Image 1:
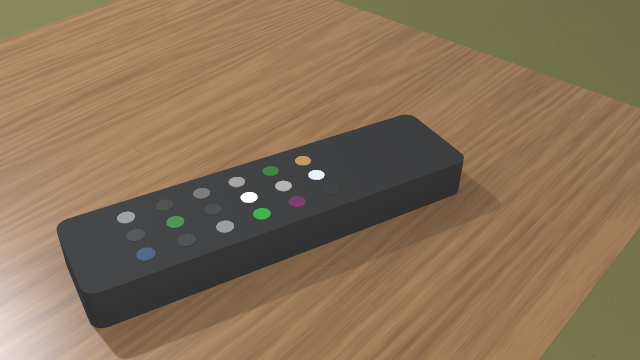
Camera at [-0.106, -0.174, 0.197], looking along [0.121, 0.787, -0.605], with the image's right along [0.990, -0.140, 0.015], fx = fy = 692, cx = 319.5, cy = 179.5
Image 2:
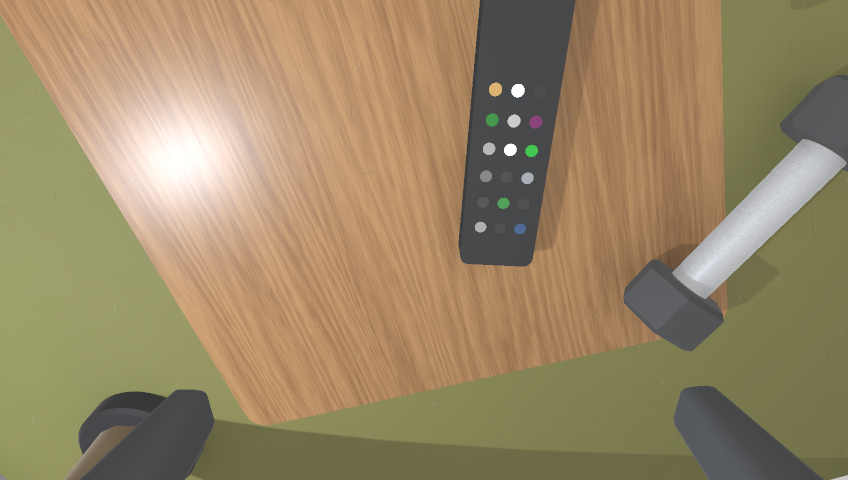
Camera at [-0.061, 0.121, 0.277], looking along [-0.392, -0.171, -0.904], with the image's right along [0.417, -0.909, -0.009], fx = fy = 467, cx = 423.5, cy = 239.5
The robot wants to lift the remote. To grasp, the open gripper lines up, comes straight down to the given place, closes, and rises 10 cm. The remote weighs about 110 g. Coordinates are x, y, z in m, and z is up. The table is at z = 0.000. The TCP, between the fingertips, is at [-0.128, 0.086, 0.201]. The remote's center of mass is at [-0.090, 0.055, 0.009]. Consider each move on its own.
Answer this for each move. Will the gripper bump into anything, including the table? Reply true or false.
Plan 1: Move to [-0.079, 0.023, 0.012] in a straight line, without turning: true
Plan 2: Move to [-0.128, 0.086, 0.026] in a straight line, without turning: false
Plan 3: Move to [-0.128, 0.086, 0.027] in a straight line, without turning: false
